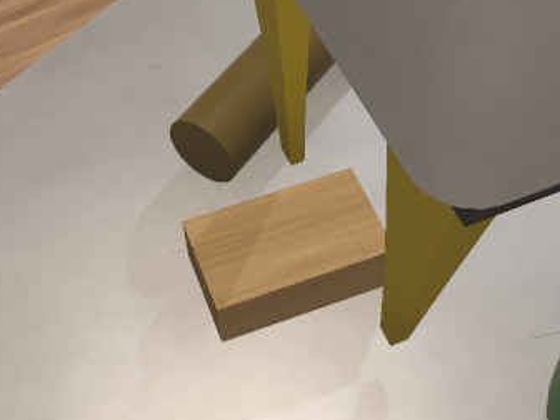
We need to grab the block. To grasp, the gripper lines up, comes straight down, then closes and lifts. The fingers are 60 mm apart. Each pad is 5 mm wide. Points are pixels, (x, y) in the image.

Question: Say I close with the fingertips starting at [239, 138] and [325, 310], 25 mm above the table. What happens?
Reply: The fingers miss it, and close on air.
